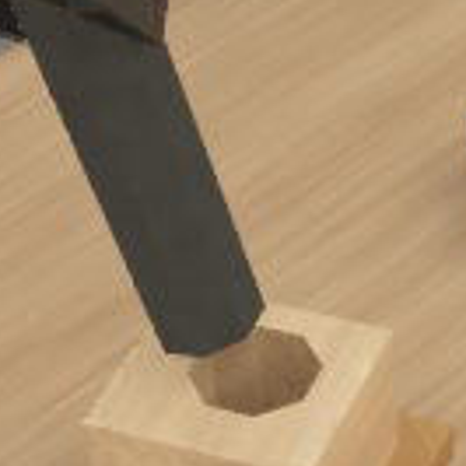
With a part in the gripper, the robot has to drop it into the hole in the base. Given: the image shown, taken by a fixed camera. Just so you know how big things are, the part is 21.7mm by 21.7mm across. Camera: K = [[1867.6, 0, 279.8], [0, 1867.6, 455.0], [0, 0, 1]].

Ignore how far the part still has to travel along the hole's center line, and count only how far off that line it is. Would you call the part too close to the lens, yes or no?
No
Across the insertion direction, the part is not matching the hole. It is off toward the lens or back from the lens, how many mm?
Back from the lens, 10.3 mm.
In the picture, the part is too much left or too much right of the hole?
Too much left
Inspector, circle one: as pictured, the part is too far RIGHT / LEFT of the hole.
Left
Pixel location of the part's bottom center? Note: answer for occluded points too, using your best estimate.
(208, 317)
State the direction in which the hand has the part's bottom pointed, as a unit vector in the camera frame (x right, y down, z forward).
[0.27, 0.67, 0.69]
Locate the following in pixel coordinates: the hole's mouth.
(255, 370)
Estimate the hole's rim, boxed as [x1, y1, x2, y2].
[190, 327, 320, 415]
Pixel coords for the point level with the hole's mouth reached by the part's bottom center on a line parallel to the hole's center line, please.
(212, 340)
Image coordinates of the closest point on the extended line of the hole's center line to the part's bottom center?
(252, 346)
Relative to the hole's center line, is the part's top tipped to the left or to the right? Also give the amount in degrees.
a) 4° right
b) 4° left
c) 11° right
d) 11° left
d
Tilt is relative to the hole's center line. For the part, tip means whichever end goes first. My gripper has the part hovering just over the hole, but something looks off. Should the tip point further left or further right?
Further left.
